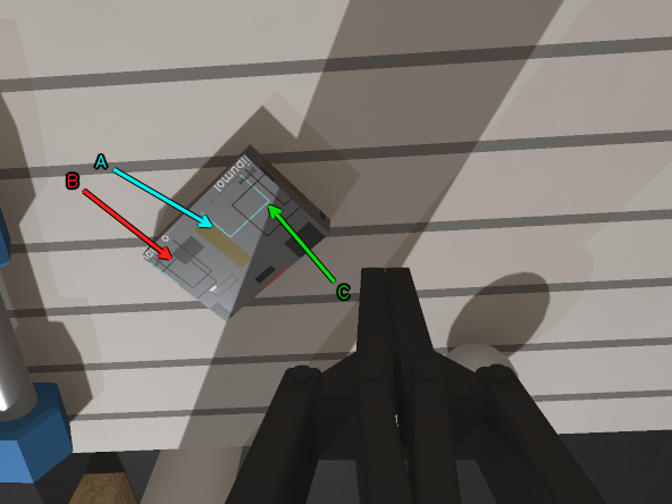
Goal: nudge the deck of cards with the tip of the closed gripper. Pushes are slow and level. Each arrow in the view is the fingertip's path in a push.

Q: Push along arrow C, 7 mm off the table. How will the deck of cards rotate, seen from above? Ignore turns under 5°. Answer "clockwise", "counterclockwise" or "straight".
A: counterclockwise
